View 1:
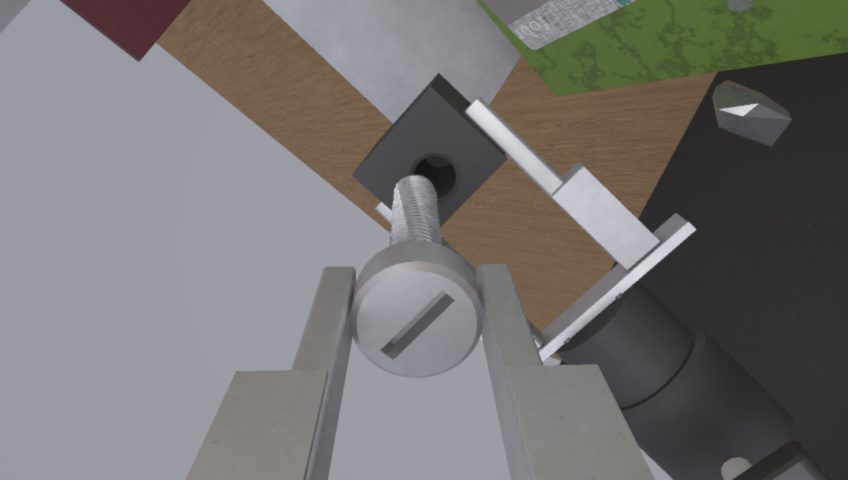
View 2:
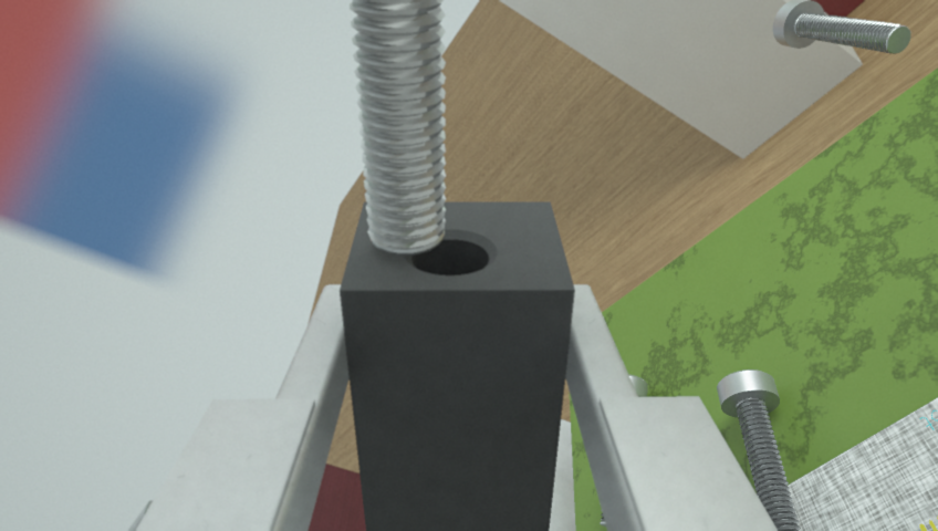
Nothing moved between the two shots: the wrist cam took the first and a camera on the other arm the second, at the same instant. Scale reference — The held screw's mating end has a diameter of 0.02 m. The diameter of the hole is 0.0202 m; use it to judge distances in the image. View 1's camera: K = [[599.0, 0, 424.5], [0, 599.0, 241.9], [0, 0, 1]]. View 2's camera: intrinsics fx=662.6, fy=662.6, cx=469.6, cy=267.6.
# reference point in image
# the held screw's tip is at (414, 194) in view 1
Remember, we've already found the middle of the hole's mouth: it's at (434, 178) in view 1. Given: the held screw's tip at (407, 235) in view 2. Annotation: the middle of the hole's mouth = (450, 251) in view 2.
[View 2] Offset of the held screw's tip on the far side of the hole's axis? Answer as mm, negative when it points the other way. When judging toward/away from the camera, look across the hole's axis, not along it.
2.6
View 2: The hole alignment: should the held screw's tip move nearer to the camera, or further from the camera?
Nearer
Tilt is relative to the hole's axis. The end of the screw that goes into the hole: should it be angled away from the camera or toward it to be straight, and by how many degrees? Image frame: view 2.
Toward the camera, 5.5°
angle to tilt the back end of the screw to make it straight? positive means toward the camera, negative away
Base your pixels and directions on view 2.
-5.5°
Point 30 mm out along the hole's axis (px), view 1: (431, 194)
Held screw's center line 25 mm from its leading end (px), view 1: (415, 211)
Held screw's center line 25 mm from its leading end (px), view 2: (403, 146)
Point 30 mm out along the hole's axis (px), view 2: (449, 140)
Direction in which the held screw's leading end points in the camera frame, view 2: [-0.02, 0.80, 0.60]
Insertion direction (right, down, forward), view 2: [-0.01, 0.86, 0.52]
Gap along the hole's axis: 3.6 mm
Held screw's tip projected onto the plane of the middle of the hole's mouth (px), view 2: (407, 247)
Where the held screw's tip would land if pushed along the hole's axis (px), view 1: (415, 192)
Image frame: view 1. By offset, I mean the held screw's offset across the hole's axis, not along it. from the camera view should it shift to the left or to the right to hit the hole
to the right
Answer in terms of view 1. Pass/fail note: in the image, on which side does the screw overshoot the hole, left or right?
Left
